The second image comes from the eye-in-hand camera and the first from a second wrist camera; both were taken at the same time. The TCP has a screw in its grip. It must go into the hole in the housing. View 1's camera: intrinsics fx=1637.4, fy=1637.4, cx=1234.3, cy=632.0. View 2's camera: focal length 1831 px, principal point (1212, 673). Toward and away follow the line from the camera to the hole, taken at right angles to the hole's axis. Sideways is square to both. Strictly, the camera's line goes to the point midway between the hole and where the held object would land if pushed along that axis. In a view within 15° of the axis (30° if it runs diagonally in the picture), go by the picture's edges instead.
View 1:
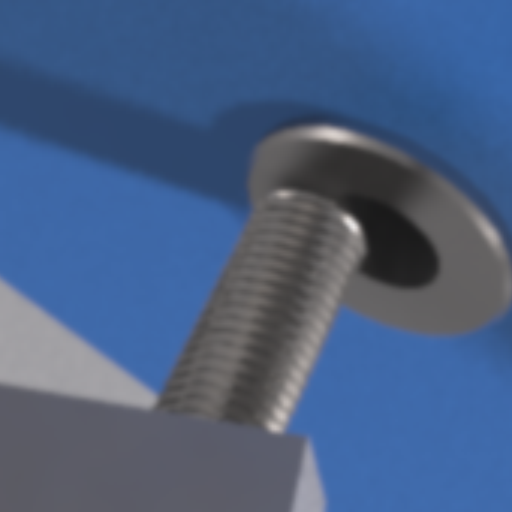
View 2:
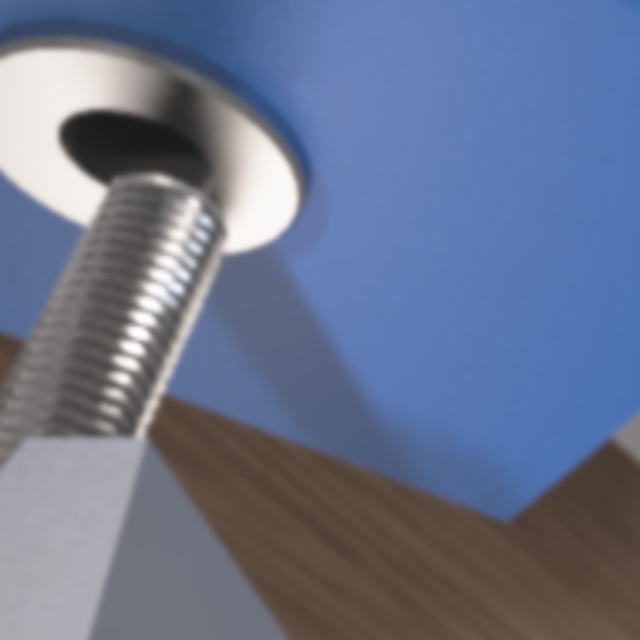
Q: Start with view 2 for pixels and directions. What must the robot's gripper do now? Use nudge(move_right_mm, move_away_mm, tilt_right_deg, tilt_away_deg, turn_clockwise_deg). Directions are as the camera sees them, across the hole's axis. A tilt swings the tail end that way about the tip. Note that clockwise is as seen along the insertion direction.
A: nudge(-2.1, -2.9, 5, 7, 0)
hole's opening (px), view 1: (379, 242)
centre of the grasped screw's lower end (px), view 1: (311, 228)
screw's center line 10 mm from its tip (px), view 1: (252, 352)
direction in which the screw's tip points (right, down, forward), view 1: [0.00, -0.82, 0.57]
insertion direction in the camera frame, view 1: [0.14, -0.79, 0.59]
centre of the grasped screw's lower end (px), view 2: (169, 214)
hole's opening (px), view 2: (137, 158)
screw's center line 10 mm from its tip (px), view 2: (102, 353)
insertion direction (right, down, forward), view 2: [-0.01, -0.90, 0.45]
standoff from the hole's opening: 0.6 mm
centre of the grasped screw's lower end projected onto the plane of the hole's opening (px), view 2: (171, 206)
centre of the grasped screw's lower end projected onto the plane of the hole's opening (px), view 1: (316, 222)
